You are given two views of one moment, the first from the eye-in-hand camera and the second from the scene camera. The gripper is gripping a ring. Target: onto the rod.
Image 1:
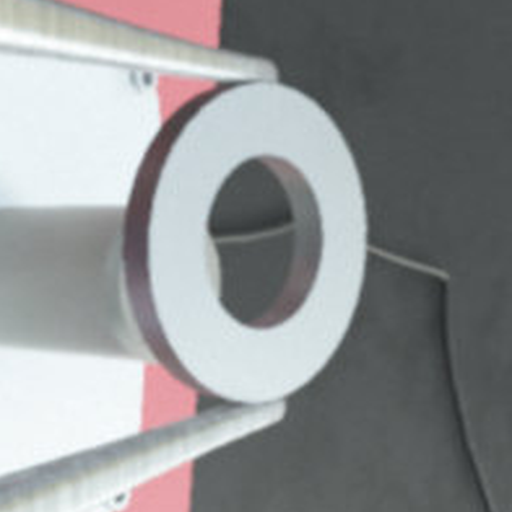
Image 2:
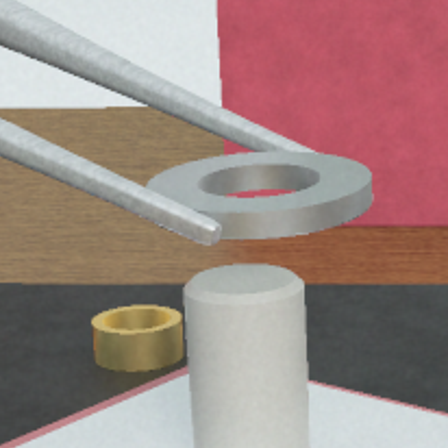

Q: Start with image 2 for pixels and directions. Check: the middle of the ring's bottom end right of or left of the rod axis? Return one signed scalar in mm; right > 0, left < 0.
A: 3.7

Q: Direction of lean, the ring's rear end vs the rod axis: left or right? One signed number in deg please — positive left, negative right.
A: 1

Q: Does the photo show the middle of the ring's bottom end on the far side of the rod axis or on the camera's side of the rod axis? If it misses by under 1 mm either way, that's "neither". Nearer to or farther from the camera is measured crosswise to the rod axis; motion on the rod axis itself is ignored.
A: Far side

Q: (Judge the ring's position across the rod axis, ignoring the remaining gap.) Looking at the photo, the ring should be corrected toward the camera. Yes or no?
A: Yes
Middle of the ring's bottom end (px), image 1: (238, 240)
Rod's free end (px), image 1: (171, 283)
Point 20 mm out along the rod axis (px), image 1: (283, 288)
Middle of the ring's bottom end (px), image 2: (260, 206)
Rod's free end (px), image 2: (243, 278)
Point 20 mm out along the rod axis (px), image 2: (237, 169)
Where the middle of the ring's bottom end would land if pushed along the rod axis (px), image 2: (263, 270)
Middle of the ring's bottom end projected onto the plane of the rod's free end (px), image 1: (173, 239)

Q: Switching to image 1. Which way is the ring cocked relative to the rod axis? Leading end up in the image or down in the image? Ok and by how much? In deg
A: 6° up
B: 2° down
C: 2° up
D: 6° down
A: C

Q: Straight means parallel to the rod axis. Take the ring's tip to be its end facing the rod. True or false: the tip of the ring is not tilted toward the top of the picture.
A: False
